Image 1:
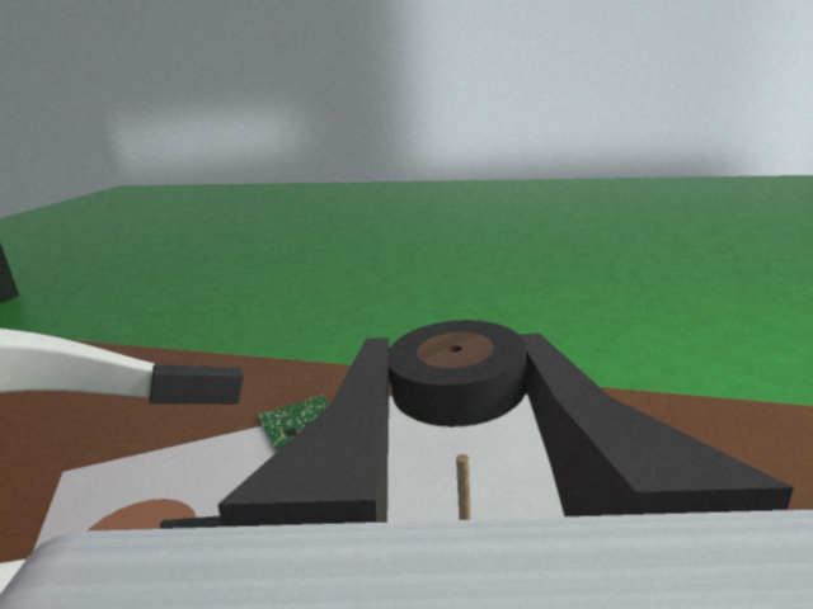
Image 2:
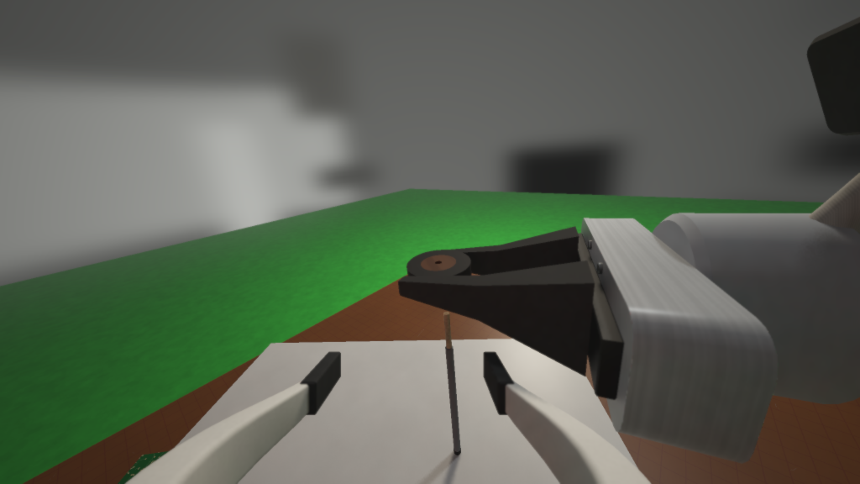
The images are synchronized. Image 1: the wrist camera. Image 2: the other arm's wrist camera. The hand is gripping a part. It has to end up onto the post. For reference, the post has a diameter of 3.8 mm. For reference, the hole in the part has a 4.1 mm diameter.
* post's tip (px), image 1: x=462, y=458
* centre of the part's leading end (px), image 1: x=459, y=389
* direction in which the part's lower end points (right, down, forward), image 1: [0.12, 0.92, 0.38]
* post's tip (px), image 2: x=446, y=313
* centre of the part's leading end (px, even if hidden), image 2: x=440, y=281
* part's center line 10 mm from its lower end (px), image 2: x=438, y=267
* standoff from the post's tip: 22 mm
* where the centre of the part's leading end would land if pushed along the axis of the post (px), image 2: x=442, y=312
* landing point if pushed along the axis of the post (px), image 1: x=461, y=453

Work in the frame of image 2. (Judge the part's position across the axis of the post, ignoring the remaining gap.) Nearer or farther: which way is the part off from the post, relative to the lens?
Farther

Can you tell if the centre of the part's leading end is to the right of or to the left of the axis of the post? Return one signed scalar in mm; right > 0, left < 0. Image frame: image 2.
-2

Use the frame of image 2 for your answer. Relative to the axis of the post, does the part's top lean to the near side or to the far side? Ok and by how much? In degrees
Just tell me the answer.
3 deg to the near side

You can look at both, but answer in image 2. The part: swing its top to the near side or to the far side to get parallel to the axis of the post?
far side

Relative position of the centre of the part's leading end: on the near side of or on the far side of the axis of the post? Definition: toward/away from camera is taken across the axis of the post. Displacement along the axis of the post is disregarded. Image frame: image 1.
far side
